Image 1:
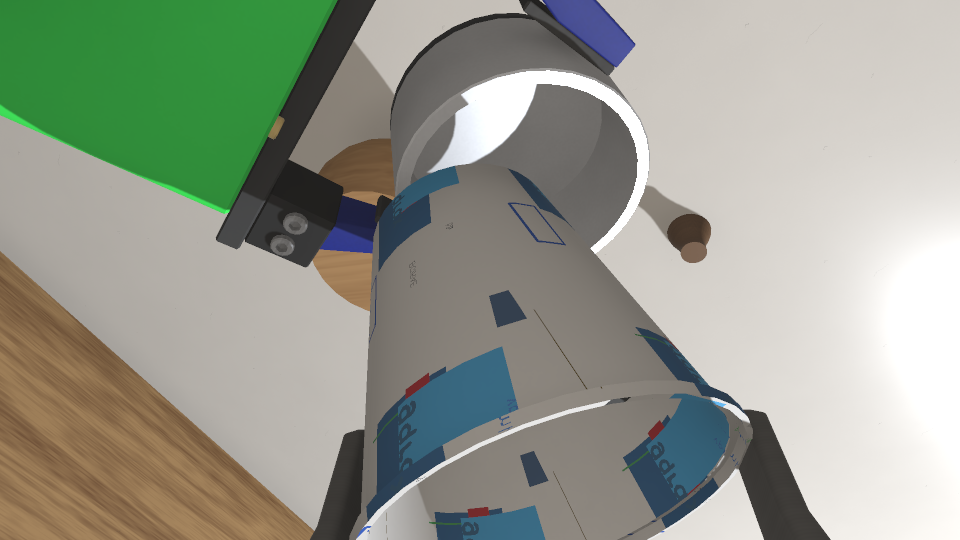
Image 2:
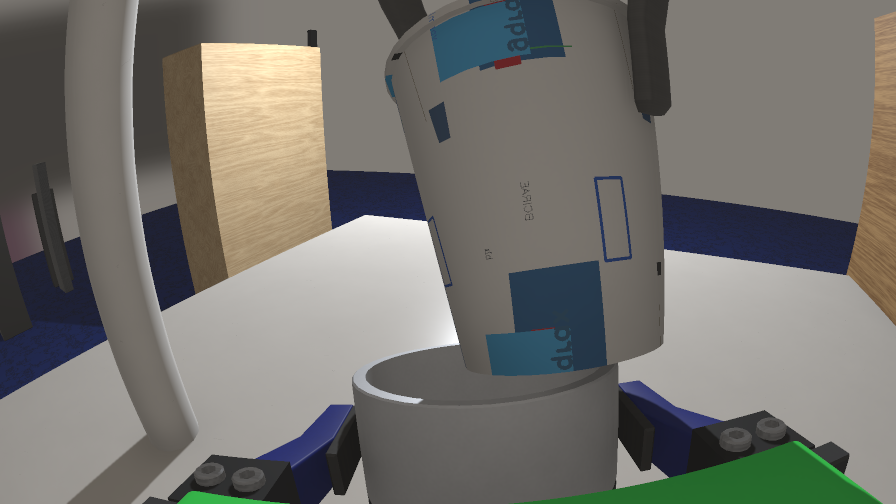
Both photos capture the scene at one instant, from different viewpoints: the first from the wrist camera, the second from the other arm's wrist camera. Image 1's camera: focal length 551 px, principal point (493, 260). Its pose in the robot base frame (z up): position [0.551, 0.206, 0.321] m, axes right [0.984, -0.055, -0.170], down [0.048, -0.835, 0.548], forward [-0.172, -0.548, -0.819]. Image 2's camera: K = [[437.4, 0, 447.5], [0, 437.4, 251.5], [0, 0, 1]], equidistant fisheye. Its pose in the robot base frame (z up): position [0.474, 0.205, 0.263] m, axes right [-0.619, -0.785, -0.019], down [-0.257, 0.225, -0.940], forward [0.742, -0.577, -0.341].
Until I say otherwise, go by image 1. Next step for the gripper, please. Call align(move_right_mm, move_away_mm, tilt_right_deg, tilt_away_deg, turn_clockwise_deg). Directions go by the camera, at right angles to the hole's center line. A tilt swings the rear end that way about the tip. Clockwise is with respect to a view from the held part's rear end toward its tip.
align(17.2, -7.1, -5, -1, 0)

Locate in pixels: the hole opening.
(525, 193)

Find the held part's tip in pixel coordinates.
(464, 240)

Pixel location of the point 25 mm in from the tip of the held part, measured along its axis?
(491, 316)

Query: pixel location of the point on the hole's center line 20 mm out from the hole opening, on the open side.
(546, 249)

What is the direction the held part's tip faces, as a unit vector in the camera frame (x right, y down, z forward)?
[-0.26, -0.67, 0.70]

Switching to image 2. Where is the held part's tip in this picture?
(564, 352)

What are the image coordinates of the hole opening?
(484, 363)

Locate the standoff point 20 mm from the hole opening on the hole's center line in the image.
(477, 277)

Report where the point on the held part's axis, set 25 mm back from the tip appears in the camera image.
(549, 239)

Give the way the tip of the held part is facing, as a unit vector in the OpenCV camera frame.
[0.12, 0.99, -0.11]

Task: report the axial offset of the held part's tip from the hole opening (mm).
2.1

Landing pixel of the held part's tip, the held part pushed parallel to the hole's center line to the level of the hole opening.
(564, 362)

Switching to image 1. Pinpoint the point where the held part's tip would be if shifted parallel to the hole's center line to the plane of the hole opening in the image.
(463, 234)

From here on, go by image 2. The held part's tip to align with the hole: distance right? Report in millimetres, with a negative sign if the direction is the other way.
-18.2

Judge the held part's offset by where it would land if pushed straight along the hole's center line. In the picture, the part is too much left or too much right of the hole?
Too much right
